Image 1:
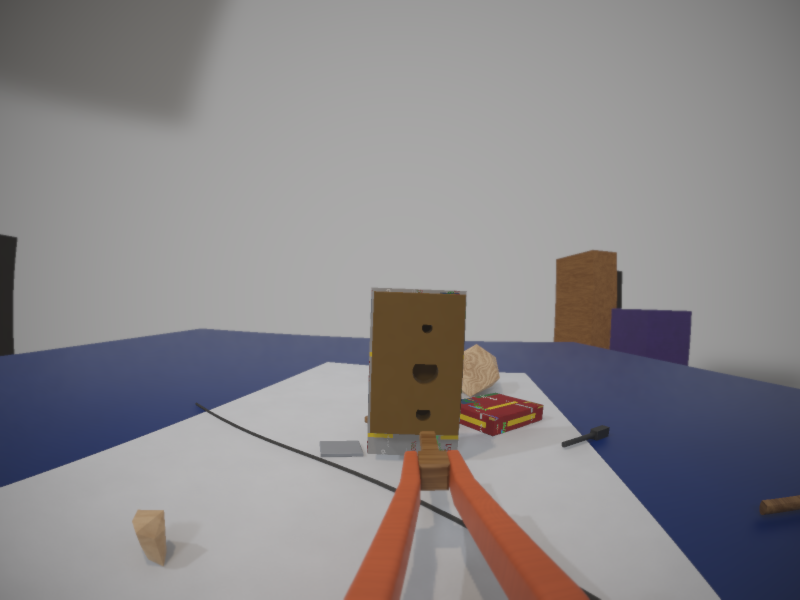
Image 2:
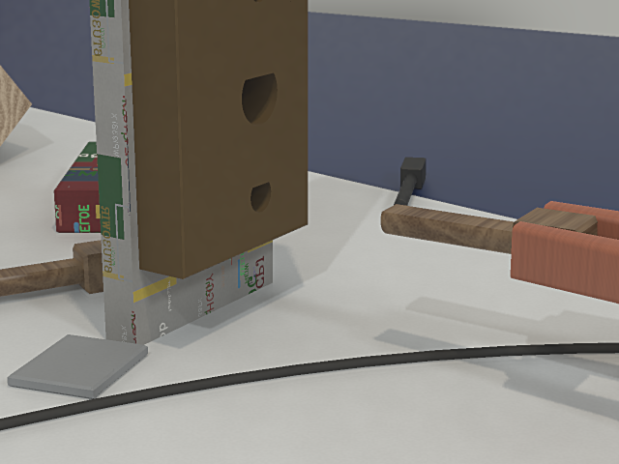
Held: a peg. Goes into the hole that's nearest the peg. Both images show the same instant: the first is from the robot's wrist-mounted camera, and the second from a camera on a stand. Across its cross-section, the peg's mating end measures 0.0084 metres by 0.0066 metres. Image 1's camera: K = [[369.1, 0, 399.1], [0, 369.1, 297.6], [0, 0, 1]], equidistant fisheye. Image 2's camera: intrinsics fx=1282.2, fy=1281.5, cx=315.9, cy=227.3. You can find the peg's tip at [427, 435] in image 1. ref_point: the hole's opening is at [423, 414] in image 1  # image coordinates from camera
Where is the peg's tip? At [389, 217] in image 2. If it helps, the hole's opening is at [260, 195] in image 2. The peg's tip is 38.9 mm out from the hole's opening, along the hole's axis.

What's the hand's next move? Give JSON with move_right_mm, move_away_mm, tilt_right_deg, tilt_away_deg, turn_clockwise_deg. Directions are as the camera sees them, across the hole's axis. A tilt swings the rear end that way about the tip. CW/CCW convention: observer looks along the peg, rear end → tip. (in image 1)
{"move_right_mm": -0.1, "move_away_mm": 0.4, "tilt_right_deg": 1, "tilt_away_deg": 2, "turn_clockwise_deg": 2}
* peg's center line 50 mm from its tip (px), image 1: [433, 476]
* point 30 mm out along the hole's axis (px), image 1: [426, 430]
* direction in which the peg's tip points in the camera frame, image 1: [0.02, 0.04, 1.00]
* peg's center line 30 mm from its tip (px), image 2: [499, 234]
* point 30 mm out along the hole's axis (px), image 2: [358, 212]
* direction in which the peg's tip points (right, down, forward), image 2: [-0.83, -0.14, 0.54]
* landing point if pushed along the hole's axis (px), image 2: [260, 193]
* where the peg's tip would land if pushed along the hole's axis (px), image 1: [423, 413]

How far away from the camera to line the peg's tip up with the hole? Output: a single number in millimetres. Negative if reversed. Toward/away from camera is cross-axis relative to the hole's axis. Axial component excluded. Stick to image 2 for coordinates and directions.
0

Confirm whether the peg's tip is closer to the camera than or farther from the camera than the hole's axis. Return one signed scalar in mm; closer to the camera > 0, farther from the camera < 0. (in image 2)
0

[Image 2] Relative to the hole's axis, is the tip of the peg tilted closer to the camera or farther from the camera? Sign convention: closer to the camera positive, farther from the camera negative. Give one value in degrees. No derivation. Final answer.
-1
